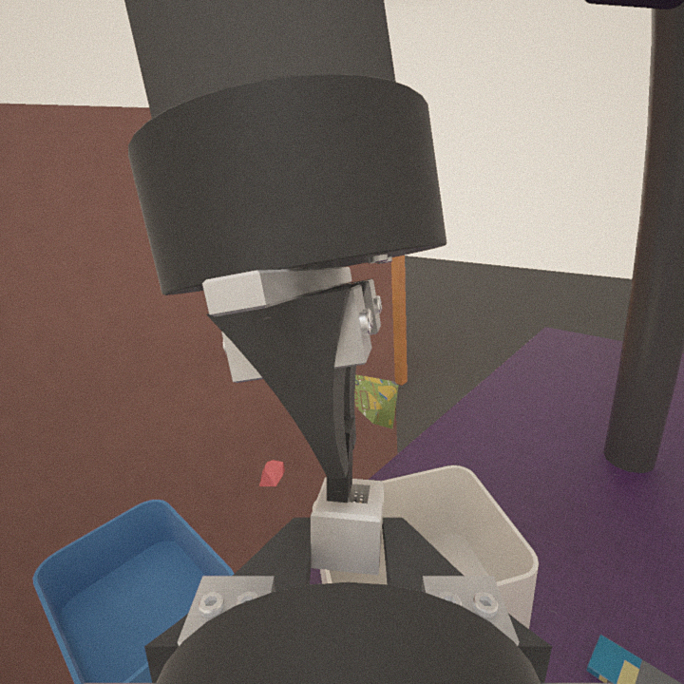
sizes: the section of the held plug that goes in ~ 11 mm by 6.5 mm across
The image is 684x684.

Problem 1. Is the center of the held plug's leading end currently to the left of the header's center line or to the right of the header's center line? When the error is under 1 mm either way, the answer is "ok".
left

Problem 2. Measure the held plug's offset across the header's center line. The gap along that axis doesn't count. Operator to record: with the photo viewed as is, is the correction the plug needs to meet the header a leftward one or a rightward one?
Rightward

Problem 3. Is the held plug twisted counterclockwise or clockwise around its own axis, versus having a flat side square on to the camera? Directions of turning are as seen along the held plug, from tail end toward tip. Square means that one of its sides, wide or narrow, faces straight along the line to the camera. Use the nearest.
clockwise

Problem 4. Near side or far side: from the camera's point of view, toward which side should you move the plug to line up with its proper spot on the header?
Far side
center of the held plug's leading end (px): [339, 493]
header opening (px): [358, 493]
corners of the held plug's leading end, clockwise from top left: [332, 483], [352, 485], [347, 503], [326, 501]
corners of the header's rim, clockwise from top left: [350, 483], [370, 485], [367, 503], [345, 501]
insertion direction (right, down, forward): [-0.02, 0.98, 0.18]
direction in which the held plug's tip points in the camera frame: [-0.02, 0.98, 0.18]
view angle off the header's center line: 60°
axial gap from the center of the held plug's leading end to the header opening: 1.9 mm
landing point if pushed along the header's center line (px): [339, 498]
